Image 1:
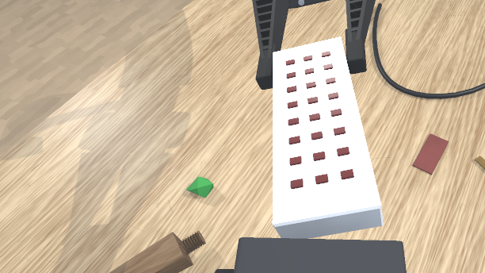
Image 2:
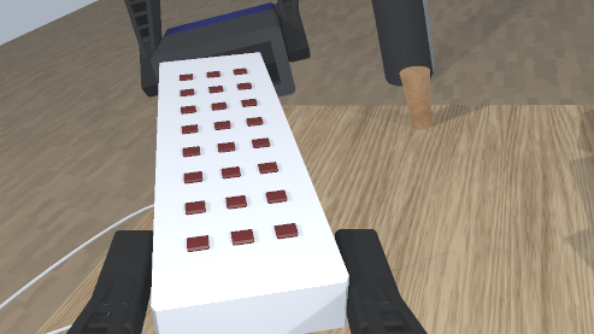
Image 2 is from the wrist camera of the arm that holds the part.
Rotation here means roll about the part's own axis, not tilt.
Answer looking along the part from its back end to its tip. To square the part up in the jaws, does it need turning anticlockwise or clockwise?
clockwise
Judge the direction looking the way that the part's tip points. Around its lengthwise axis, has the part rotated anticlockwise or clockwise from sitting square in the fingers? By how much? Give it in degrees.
3° anticlockwise
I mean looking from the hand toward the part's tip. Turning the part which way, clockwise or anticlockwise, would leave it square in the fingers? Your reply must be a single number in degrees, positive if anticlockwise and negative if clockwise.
-3
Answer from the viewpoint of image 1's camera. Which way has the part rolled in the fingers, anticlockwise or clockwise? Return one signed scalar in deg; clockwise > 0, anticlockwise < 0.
3
